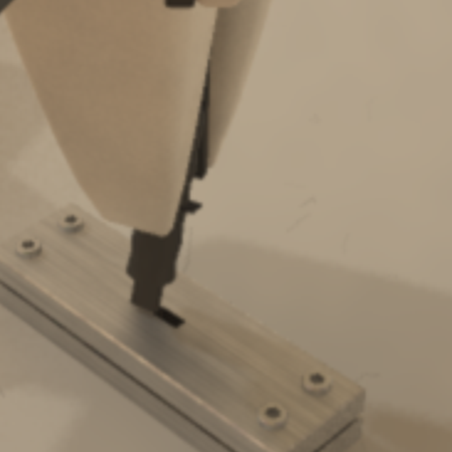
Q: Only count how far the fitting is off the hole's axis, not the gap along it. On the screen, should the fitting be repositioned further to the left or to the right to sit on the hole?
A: It should be repositioned further to the right.

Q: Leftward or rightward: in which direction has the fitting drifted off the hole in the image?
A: Leftward

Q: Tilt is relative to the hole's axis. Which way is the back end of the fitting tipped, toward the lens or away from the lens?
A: Away from the lens

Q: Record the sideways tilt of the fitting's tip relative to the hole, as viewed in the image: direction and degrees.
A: Left, 10°

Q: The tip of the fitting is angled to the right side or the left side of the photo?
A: It is angled to the left side.

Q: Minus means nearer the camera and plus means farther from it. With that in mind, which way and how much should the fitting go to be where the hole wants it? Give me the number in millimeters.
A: -2 mm

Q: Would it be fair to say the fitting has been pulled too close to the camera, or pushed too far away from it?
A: pushed

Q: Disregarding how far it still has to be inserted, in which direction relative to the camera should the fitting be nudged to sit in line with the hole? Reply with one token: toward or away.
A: toward
